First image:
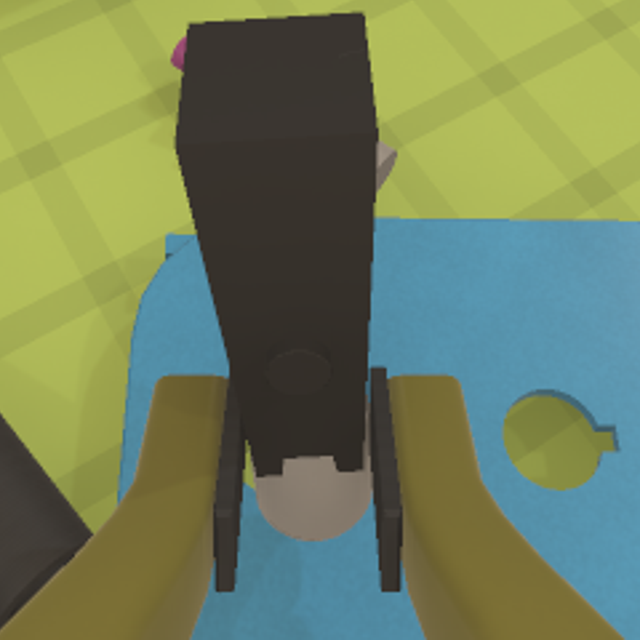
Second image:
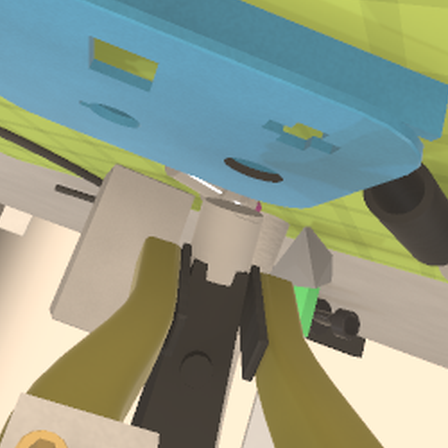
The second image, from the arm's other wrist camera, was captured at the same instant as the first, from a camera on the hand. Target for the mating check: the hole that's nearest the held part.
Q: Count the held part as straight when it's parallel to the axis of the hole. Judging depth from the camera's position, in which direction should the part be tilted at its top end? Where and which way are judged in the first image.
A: Toward the camera's position

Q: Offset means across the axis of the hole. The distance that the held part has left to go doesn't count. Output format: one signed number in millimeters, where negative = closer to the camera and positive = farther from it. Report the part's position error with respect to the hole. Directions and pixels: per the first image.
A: -9

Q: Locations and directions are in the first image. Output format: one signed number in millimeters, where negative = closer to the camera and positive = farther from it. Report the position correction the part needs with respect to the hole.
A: 9

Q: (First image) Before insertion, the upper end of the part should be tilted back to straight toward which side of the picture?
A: Right

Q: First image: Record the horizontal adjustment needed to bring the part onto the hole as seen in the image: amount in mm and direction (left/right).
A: 5 mm left

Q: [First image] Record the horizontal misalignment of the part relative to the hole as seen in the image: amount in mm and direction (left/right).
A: 5 mm right

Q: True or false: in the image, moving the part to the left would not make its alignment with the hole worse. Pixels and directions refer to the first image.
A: True
